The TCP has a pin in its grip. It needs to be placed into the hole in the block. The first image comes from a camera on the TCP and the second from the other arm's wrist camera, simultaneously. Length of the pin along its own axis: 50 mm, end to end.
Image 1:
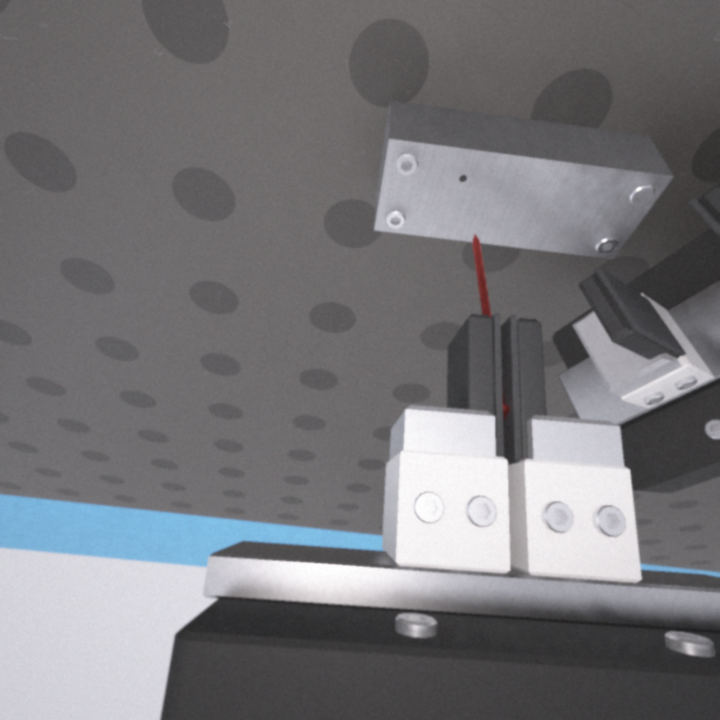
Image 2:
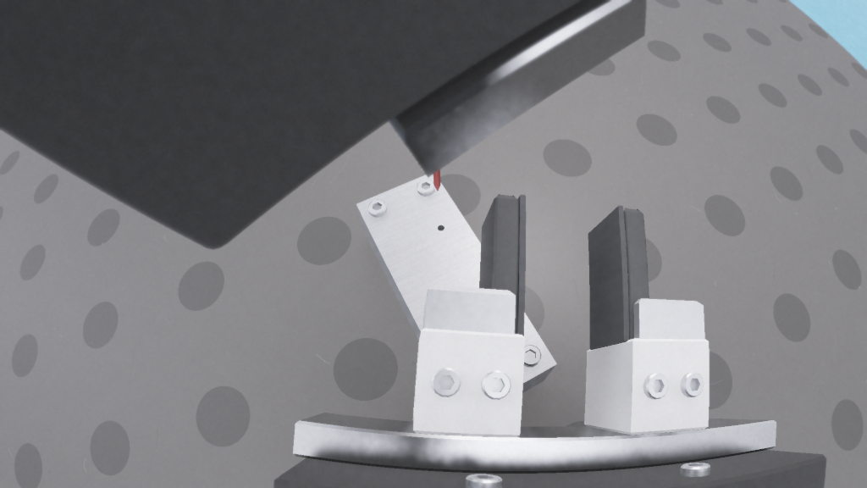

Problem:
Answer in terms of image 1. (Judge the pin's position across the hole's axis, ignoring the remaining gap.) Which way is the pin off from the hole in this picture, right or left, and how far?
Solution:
Right, 0.9 mm
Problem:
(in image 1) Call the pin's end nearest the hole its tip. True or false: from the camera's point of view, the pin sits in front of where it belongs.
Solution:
False
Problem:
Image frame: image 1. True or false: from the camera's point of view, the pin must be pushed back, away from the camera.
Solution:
False
